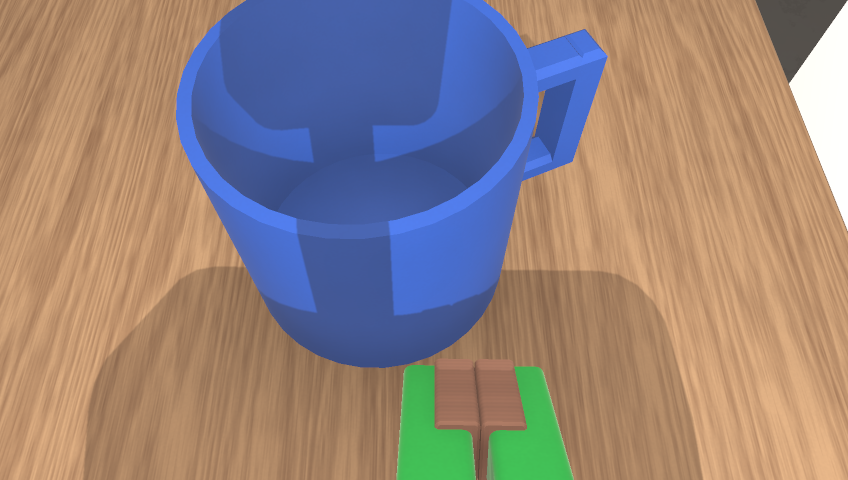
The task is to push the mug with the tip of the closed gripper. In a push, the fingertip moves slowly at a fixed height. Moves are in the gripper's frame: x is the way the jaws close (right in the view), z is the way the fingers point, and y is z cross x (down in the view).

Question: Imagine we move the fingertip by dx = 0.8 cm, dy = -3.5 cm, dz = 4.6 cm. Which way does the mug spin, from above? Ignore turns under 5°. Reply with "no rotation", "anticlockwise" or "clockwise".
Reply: anticlockwise
